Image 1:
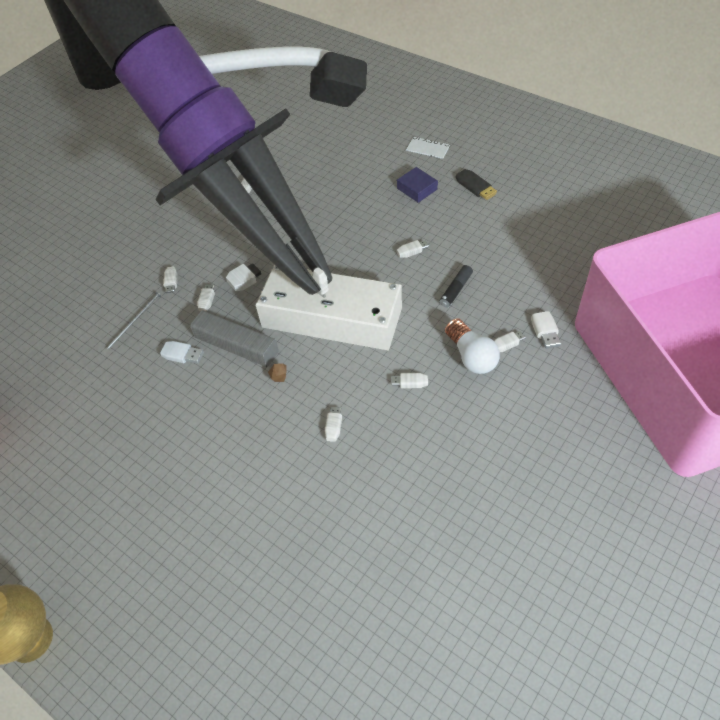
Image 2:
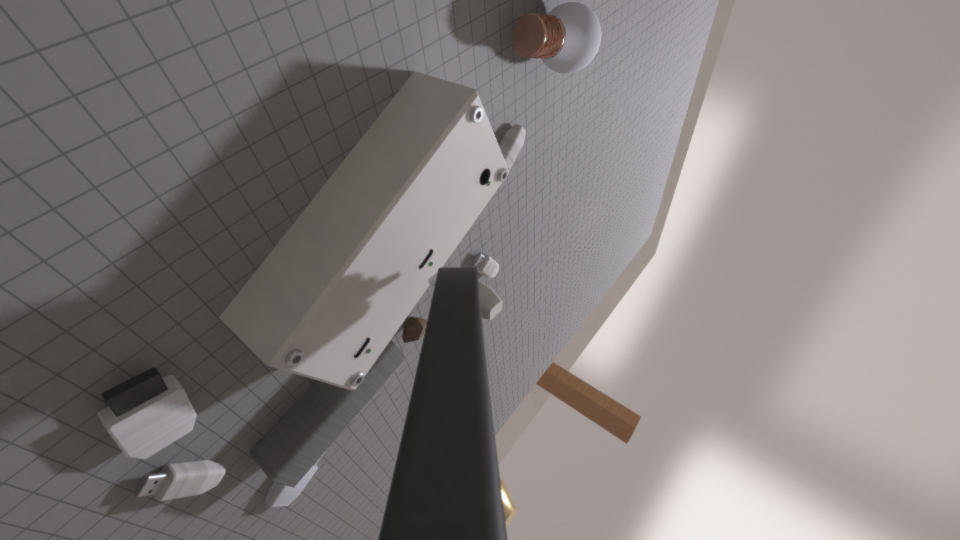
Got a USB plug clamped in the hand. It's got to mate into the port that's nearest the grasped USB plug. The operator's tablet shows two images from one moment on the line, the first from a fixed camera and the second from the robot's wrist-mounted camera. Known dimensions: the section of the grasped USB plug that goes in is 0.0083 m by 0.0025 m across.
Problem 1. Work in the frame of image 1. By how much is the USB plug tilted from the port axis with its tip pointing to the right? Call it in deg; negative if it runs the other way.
-1
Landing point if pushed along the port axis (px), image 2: (419, 266)
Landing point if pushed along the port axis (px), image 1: (323, 301)
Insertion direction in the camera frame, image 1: [0.06, 0.58, 0.81]
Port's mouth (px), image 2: (425, 259)

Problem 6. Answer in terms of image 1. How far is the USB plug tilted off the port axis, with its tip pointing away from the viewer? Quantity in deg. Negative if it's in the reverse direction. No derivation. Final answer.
0
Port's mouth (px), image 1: (327, 302)
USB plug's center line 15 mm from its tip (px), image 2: (466, 293)

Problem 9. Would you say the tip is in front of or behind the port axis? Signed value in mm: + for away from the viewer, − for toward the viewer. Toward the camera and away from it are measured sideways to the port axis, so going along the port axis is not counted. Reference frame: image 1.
+1.8

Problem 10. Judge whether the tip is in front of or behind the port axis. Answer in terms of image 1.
Behind
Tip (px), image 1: (321, 295)
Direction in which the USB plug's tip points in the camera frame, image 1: [0.05, 0.58, 0.82]
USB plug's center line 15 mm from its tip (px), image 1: (320, 282)

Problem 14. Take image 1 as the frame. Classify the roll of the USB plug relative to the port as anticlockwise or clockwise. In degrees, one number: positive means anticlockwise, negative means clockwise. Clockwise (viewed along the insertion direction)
-29

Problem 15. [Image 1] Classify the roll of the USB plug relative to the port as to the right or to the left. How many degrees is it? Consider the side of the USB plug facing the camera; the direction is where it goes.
Left, 29 deg
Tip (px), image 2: (435, 275)

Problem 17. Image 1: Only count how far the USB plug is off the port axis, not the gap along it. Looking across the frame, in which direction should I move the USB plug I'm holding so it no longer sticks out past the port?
To the right.
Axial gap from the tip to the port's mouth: 8.2 mm

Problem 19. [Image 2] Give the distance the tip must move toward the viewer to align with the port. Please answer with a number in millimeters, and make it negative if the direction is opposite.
-0.9

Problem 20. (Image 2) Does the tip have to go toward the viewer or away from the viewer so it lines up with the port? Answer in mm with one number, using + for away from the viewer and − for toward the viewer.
+0.9
